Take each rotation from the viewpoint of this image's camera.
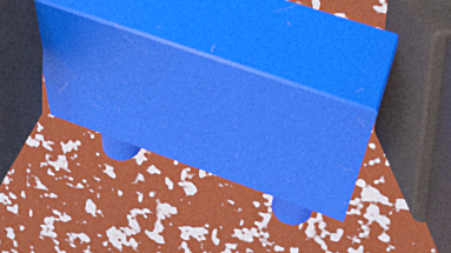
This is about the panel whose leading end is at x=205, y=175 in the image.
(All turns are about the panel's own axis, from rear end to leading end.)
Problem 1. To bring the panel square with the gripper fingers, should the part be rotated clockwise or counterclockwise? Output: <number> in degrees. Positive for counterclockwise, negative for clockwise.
19.3
